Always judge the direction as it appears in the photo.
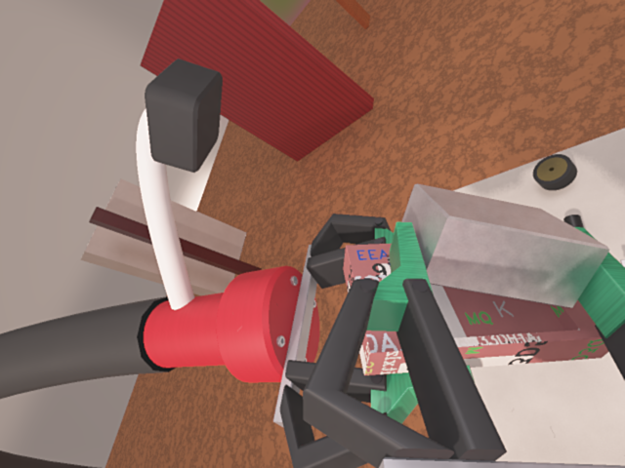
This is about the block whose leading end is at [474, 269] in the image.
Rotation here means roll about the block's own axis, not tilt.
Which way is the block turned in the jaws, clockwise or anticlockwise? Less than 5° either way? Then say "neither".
neither
